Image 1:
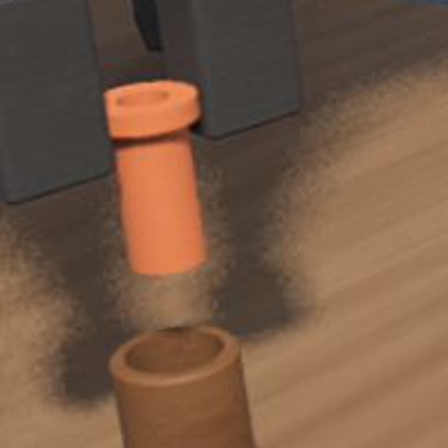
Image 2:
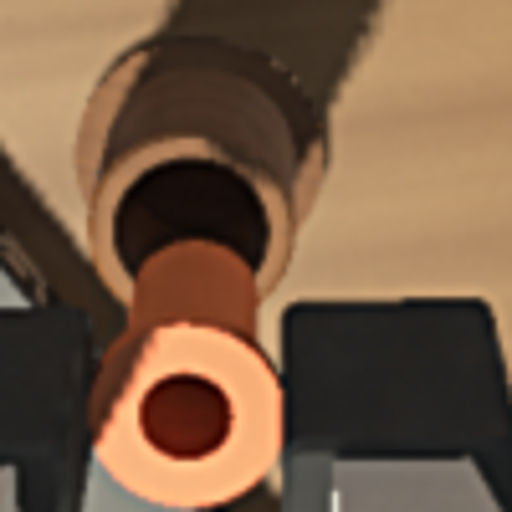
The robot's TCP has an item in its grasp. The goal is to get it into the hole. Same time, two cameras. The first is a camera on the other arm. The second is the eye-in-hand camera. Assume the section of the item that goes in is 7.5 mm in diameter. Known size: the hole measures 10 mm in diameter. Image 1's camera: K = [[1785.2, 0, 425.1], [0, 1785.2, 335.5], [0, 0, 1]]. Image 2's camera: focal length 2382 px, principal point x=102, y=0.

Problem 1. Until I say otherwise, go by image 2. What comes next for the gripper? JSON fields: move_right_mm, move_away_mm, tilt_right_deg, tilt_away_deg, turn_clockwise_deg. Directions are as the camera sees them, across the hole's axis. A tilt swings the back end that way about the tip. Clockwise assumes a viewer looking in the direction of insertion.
{"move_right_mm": -0.7, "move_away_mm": -0.6, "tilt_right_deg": 0, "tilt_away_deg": 0, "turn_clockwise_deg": 0}
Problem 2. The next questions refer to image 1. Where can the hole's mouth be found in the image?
x=174, y=351
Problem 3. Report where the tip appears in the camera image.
x=168, y=258
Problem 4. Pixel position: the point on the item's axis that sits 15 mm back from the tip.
x=144, y=111
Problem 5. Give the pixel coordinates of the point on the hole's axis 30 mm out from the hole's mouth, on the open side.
x=125, y=60
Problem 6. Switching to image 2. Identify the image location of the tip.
x=195, y=301
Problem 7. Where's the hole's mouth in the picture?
x=191, y=232
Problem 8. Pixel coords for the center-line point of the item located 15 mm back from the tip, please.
x=186, y=407
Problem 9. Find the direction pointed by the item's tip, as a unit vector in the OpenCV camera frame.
[0.07, -0.25, 0.97]
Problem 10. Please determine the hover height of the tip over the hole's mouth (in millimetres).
10.0 mm
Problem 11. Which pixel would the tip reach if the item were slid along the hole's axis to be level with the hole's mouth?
x=201, y=242
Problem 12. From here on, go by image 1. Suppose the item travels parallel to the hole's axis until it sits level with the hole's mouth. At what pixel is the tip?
x=183, y=351
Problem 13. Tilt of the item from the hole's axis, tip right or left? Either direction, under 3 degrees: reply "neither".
neither
